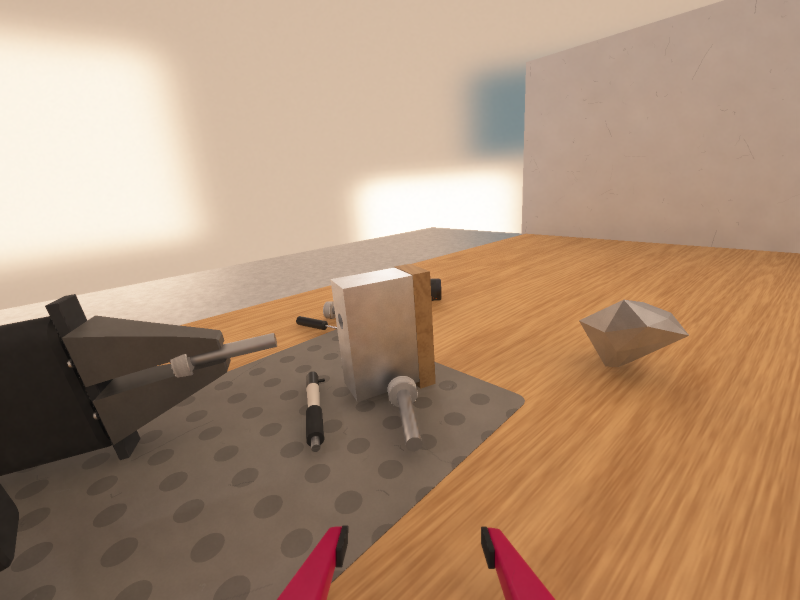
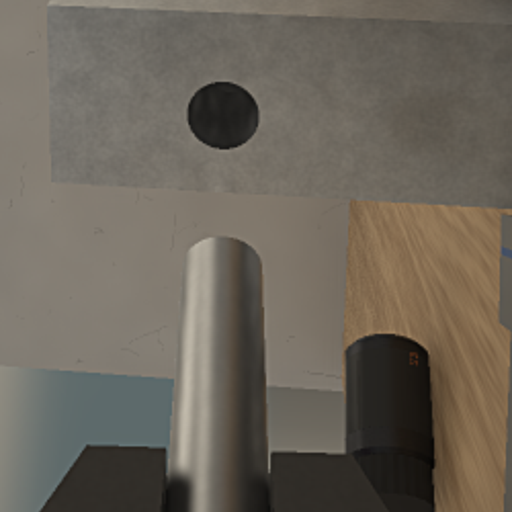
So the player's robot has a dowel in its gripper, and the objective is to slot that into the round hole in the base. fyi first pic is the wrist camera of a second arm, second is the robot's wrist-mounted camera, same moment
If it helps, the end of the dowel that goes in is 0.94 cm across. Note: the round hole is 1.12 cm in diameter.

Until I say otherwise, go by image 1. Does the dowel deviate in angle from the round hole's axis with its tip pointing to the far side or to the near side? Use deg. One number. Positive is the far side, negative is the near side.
-10
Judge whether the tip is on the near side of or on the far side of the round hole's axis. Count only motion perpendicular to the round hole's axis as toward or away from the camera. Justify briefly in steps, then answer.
Image 1: tip at (275, 339), round hole at (340, 321)
Image 2: tip at (222, 269), round hole at (223, 115)
Let g be the gap along the axis, d the offset away from image 1's camera, and s the offset downward in image 1
s ≈ 2.2 mm
In image 1 it looks 43.0 mm out along the axis: 0.97 g + 0.23 d = 43.0
In image 2 it looks 17.4 mm out along the axis: 0.37 g + 0.8 d - 0.47 s = 17.4
Solving: g = 43.7 mm, d = 2.9 mm
So: far side
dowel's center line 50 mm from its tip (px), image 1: (191, 359)
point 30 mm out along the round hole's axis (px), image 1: (296, 331)
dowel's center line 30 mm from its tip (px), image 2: (218, 478)
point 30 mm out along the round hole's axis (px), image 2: (205, 201)
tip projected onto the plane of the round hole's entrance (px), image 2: (243, 128)
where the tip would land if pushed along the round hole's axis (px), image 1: (340, 324)
